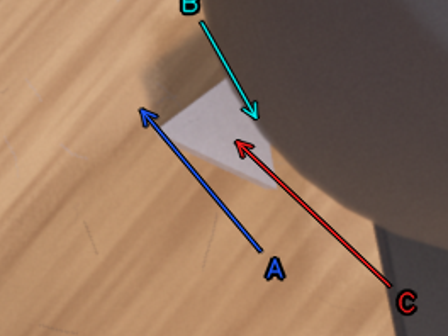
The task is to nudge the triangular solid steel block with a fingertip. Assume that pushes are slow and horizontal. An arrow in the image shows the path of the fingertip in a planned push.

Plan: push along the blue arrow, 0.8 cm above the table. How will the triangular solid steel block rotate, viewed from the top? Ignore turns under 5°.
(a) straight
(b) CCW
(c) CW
c
